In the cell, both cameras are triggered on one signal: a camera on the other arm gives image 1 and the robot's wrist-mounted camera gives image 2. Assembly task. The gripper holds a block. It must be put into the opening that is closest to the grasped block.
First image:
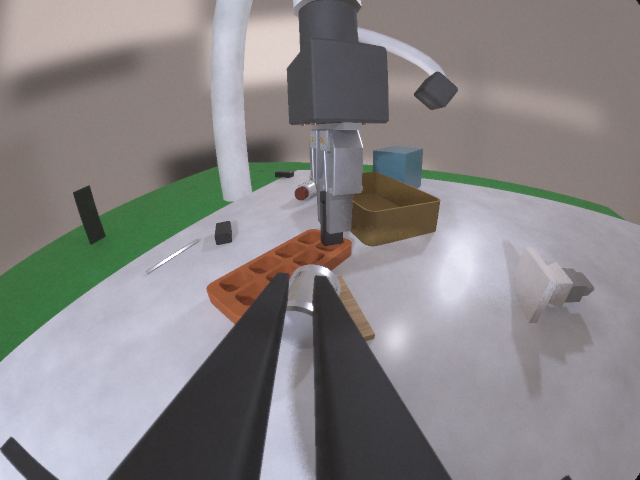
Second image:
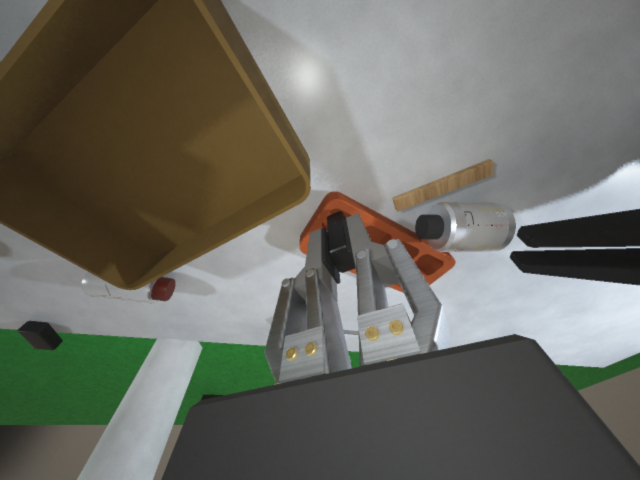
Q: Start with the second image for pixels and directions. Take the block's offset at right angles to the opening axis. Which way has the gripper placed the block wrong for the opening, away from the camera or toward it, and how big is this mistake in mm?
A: Toward the camera, 1.7 mm.
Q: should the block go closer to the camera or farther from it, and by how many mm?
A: farther from the camera, 1.7 mm
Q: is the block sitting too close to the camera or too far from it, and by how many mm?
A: too close to the camera, 1.7 mm
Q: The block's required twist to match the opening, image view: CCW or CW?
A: CCW
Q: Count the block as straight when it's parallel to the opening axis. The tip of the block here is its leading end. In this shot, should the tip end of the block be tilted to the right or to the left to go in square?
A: It should be tilted to the left.
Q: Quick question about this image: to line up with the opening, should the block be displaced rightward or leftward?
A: It should be displaced rightward.
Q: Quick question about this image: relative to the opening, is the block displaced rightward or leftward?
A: It's displaced leftward.
